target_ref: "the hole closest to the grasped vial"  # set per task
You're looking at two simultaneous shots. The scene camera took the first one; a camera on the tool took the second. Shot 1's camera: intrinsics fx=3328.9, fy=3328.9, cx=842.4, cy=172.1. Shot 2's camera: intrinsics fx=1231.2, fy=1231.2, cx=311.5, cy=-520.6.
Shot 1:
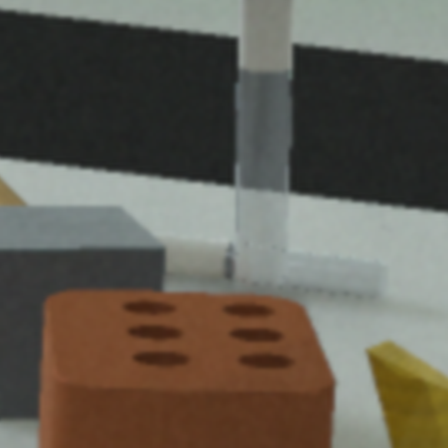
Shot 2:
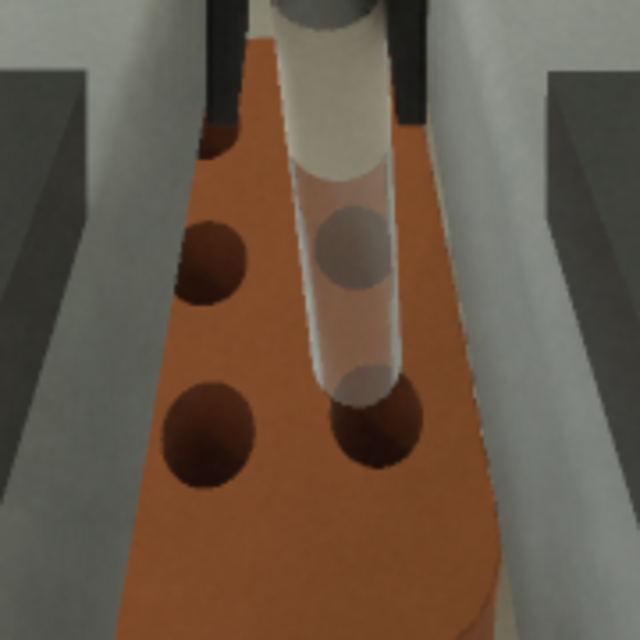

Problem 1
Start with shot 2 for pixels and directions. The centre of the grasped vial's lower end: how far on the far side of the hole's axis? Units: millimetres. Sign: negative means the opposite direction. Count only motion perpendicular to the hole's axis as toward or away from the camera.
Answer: -2.8

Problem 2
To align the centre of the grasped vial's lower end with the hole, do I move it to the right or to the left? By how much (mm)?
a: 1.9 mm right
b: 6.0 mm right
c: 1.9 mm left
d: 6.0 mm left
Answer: a

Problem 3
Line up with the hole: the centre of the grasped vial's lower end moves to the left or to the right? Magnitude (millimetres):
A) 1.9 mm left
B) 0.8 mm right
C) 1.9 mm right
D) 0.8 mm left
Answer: C

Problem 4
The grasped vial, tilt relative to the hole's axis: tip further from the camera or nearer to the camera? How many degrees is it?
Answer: Further, 2.8°

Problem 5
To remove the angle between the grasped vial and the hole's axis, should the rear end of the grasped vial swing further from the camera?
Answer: Yes
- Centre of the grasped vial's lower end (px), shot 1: [260, 279]
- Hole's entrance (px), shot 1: [266, 361]
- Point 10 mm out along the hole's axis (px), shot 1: [270, 303]
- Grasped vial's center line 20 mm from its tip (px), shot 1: [262, 162]
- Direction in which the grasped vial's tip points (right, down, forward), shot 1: [-0.06, 0.97, 0.24]
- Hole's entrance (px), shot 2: [376, 414]
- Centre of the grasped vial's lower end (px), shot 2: [357, 361]
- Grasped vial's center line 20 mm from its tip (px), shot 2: [347, 242]
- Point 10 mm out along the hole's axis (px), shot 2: [376, 358]
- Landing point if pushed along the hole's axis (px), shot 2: [358, 444]
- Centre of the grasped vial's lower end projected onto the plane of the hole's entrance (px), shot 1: [254, 364]
